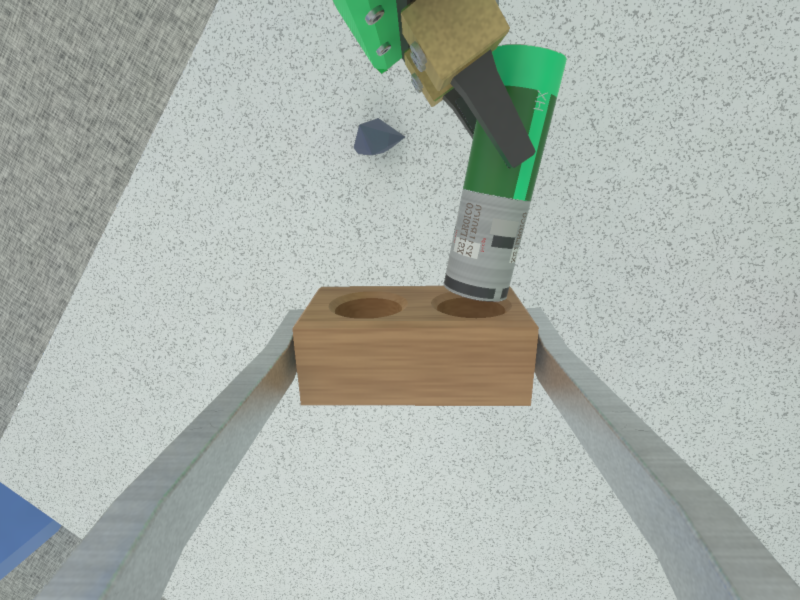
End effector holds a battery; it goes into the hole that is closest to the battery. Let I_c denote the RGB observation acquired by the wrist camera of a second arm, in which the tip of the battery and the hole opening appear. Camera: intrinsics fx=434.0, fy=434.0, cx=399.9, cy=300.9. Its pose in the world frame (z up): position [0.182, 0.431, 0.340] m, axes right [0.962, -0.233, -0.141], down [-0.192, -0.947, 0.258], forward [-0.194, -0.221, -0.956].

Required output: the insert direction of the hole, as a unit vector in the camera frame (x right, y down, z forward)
[0.02, 0.94, 0.34]

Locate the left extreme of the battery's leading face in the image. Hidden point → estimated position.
(443, 284)

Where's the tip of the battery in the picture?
(474, 291)

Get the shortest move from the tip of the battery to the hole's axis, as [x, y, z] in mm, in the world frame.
[-0.8, 0.7, -5.6]

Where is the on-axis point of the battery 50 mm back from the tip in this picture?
(511, 130)

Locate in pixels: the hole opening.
(470, 303)

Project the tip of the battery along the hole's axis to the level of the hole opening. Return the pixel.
(473, 309)

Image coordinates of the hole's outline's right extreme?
(505, 304)

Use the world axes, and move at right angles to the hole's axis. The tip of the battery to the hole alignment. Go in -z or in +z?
-z

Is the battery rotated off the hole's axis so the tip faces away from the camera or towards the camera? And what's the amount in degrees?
towards, 3°

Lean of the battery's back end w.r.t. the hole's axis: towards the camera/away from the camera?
away

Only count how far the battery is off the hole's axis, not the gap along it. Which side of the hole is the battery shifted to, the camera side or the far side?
The camera side, 5.6 mm.

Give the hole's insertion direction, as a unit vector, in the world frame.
[-0.23, -0.97, -0.08]

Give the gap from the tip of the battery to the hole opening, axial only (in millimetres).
6.3 mm

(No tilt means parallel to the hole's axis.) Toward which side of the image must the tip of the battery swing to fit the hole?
Right

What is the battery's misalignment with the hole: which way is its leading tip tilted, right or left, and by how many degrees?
Left, 10 degrees
